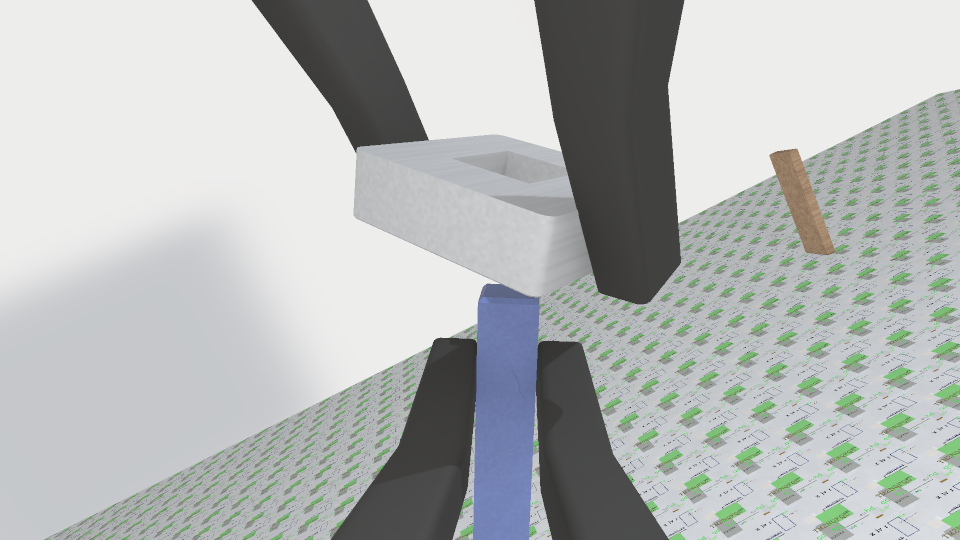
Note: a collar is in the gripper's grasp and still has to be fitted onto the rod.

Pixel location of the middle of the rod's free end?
(509, 291)

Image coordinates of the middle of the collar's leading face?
(507, 230)

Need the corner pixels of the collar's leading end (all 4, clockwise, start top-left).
(348, 215), (490, 187), (655, 244), (535, 300)

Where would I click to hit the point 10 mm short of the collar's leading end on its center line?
(516, 174)

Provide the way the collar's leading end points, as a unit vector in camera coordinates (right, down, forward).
[-0.13, 0.91, 0.39]

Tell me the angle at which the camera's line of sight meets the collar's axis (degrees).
71

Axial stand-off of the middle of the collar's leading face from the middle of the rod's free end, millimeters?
13 mm

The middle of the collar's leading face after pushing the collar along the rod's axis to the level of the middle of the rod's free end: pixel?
(505, 303)

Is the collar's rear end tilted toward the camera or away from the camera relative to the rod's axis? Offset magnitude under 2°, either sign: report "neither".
toward

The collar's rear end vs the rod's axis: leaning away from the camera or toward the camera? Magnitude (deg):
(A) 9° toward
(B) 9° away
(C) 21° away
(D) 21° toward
A

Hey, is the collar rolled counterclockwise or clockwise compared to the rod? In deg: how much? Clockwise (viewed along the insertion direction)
34° clockwise

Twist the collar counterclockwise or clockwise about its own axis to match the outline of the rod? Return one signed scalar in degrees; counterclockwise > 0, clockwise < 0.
34

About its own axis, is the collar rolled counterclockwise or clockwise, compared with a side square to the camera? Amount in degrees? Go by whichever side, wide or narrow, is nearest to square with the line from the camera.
34° clockwise

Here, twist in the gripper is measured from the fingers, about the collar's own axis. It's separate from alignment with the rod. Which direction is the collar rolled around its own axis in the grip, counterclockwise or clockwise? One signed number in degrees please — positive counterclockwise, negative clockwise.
6

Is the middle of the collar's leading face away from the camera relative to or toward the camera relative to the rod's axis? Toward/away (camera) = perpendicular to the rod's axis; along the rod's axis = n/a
toward
